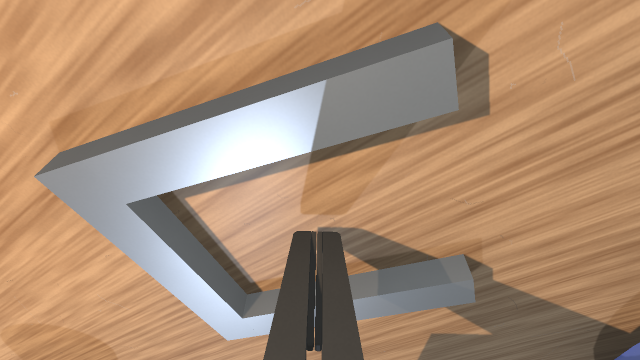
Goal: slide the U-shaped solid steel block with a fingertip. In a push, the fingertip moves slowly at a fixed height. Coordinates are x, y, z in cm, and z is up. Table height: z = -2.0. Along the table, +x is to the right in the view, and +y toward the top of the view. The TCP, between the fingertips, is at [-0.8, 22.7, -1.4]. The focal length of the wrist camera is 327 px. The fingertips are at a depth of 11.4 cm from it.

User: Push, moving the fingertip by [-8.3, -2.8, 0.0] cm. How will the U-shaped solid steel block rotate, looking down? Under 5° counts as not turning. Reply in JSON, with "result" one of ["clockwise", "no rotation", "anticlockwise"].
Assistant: {"result": "no rotation"}

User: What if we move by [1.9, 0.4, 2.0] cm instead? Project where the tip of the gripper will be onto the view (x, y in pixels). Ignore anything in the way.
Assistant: [381, 280]
